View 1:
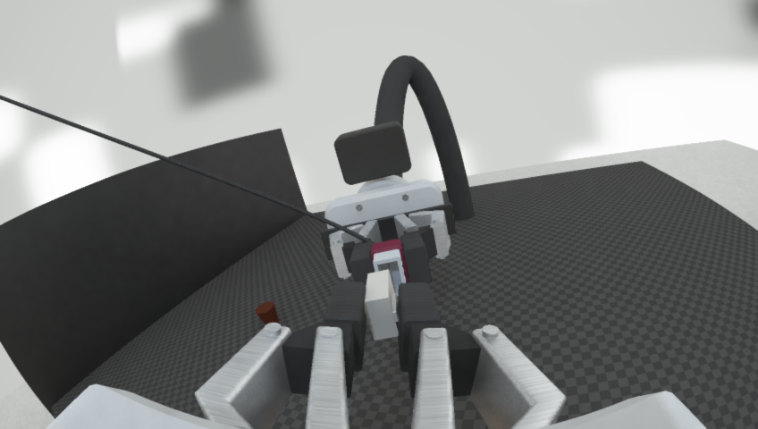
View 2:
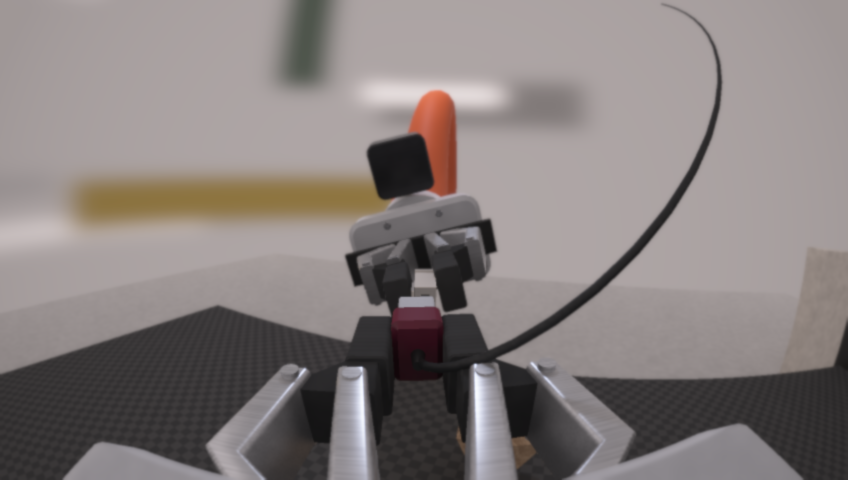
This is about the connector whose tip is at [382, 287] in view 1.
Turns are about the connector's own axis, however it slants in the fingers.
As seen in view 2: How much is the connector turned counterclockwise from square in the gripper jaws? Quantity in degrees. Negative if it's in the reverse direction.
-14
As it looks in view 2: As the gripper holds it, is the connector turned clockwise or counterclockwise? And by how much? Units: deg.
clockwise, 14°
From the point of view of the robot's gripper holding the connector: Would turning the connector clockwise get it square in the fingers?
yes
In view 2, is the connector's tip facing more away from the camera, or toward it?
toward
